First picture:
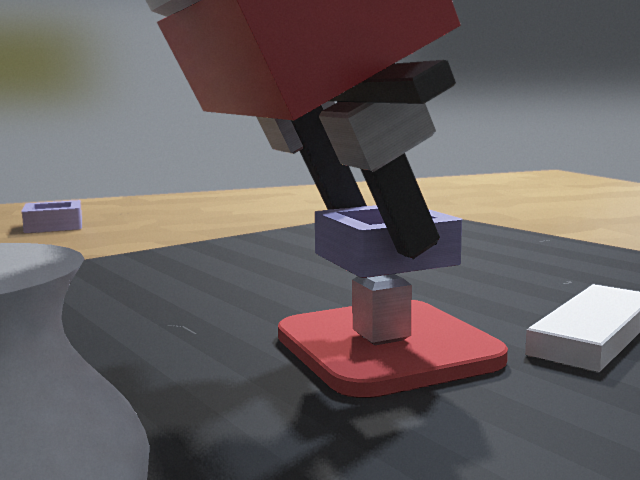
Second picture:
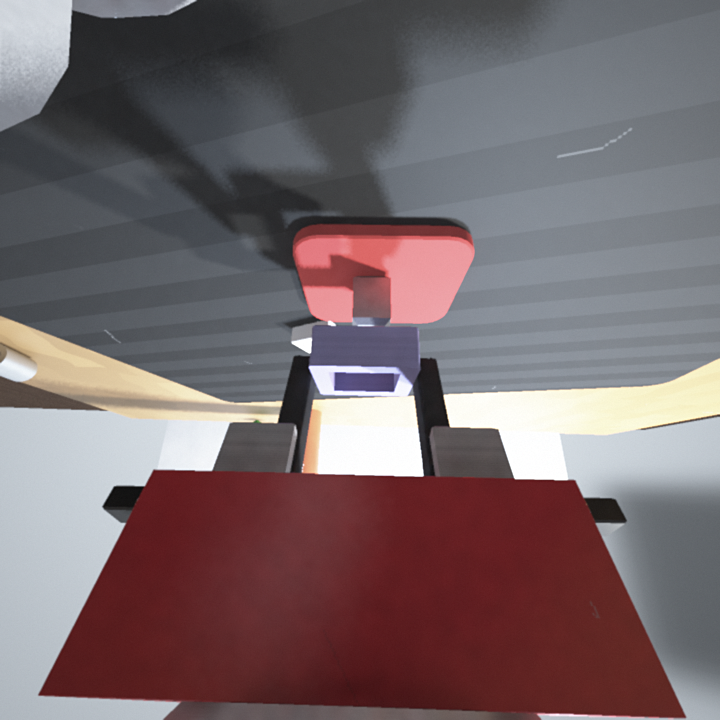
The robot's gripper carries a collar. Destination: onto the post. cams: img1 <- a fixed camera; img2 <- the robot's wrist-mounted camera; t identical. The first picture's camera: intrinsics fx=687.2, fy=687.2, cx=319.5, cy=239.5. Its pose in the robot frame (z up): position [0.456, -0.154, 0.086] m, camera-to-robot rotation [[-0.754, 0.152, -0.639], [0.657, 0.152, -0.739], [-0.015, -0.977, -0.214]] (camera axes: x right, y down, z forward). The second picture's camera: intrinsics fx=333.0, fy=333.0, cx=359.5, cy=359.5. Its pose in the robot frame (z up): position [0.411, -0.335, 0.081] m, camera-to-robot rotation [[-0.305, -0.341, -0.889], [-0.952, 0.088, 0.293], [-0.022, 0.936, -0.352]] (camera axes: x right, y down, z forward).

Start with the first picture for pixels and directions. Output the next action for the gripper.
It's lined up and straight, so slide it straight on.
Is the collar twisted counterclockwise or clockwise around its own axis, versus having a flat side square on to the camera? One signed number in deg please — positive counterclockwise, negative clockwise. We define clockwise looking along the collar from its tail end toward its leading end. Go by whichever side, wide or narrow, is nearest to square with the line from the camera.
29
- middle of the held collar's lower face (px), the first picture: (385, 258)
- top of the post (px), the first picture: (381, 276)
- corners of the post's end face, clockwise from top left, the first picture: (360, 274), (387, 270), (403, 278), (375, 282)
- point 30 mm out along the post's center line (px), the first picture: (381, 183)
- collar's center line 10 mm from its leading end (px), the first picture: (385, 227)
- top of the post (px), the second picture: (371, 331)
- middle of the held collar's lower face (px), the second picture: (365, 346)
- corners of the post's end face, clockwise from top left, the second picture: (357, 324), (385, 325), (383, 337), (357, 336)
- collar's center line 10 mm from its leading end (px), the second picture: (364, 372)
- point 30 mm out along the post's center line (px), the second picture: (370, 409)
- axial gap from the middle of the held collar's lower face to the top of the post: 6.2 mm
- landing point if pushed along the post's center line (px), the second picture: (365, 331)
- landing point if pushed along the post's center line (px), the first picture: (385, 277)
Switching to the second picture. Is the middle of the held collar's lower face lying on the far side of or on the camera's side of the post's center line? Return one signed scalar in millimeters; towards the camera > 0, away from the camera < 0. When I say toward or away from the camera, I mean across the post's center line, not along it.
-0.1
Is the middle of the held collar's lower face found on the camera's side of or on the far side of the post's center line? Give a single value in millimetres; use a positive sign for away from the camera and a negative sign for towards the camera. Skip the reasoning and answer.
0.1
